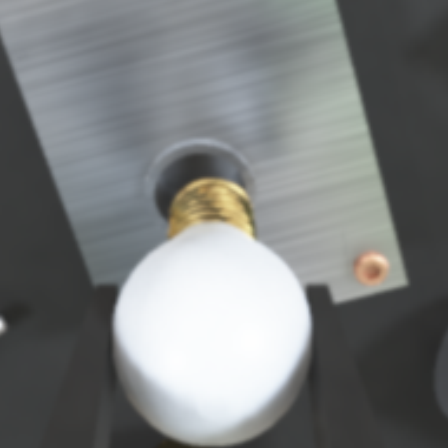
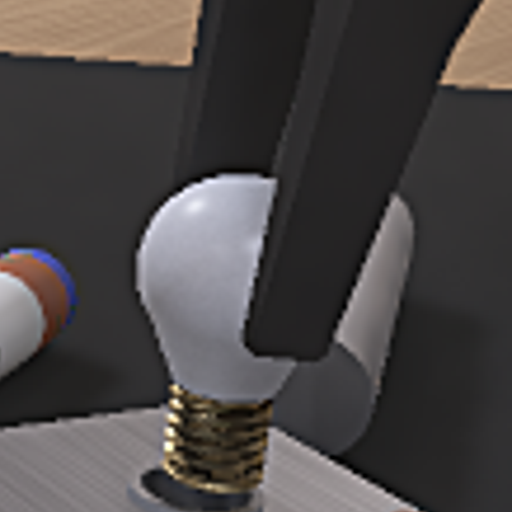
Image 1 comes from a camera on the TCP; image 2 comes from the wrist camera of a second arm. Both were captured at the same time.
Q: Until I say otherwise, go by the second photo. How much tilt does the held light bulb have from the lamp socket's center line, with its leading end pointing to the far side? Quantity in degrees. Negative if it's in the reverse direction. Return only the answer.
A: 1.7
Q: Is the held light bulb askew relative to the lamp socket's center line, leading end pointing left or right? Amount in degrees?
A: Left, 0.3°
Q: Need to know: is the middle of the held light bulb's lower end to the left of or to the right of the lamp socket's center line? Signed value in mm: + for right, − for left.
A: 1.8
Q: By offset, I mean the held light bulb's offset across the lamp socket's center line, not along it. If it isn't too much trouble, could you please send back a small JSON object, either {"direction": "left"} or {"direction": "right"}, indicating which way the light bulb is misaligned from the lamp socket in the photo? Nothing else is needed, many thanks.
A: {"direction": "right"}
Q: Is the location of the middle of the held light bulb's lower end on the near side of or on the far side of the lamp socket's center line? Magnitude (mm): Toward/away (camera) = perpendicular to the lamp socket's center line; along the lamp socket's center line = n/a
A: Far side, 3.0 mm
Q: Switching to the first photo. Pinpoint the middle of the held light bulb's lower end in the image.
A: (212, 214)
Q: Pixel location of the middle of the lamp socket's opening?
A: (200, 194)
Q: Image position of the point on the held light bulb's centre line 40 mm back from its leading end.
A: (212, 386)
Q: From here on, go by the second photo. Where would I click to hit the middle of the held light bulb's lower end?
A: (211, 473)
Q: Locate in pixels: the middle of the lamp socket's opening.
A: (196, 487)
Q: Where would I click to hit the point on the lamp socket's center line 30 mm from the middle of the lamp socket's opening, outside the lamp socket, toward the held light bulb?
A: (221, 285)
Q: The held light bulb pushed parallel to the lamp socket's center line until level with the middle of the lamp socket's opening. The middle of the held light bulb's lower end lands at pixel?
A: (210, 481)
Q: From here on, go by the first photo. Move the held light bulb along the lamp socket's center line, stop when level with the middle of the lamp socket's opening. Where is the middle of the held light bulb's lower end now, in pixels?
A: (211, 210)
